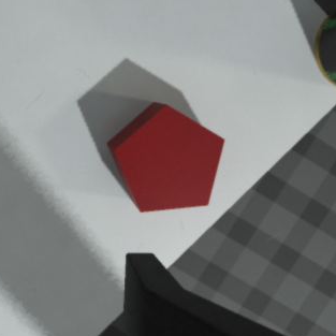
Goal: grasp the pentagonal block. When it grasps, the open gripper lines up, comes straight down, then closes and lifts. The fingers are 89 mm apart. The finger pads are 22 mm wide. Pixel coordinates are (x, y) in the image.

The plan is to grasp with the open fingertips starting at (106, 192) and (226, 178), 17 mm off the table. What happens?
It's held firmly, and lifts cleanly.
